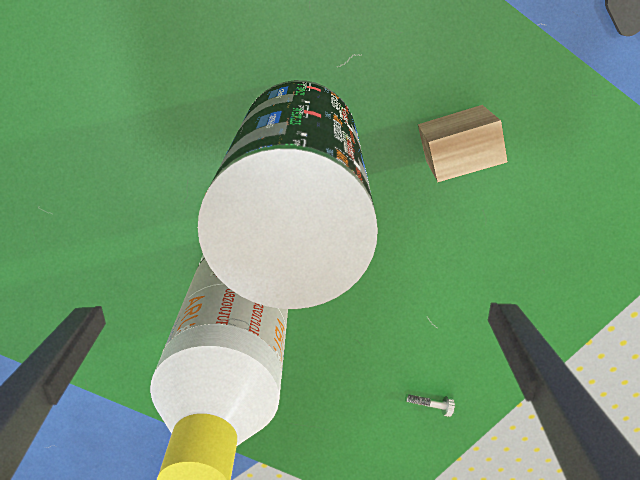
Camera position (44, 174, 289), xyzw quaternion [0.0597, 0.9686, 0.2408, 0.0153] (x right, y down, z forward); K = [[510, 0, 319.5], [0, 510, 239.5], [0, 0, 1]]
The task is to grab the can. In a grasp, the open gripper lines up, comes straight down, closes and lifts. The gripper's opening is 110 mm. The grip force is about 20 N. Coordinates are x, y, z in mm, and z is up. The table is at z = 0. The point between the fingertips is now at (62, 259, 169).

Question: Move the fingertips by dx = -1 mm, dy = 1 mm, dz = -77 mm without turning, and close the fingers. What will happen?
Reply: It's held firmly, and lifts cleanly.
